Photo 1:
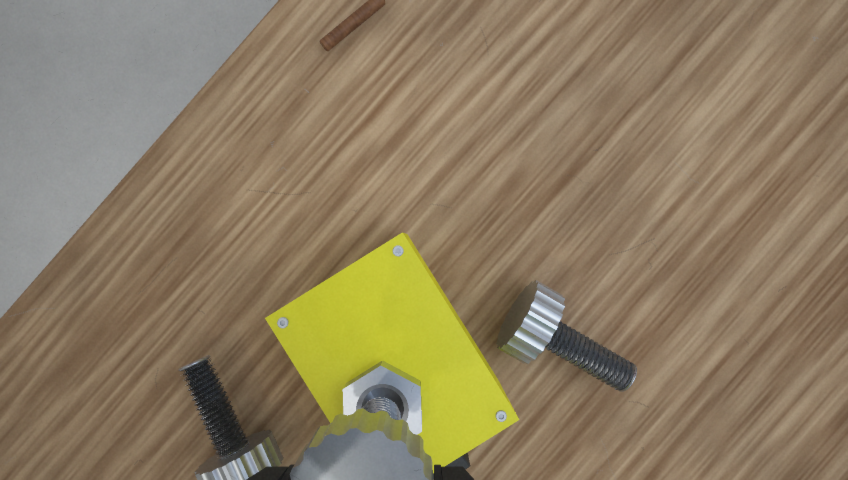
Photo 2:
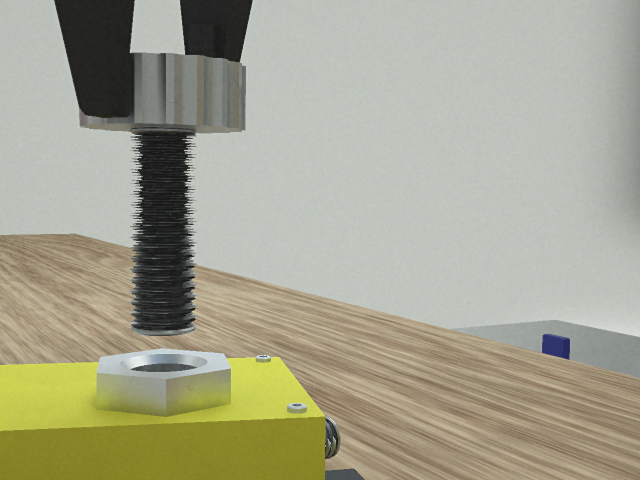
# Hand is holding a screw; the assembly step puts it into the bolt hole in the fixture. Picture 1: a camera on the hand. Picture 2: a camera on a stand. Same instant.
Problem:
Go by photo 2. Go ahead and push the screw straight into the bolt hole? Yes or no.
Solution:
Yes. It's lined up and straight, so slide it straight in.
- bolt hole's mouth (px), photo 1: (382, 410)
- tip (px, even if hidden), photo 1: (380, 417)
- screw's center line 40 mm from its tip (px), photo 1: (369, 463)
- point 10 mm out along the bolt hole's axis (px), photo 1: (380, 419)
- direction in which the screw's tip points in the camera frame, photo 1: [0.00, 0.00, 1.00]
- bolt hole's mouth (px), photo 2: (163, 362)
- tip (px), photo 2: (163, 330)
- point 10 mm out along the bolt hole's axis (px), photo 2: (163, 321)
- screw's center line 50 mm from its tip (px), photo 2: (163, 120)
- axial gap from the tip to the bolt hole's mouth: 7.7 mm
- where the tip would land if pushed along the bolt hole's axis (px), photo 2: (163, 362)
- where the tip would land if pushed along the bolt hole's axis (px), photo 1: (382, 410)
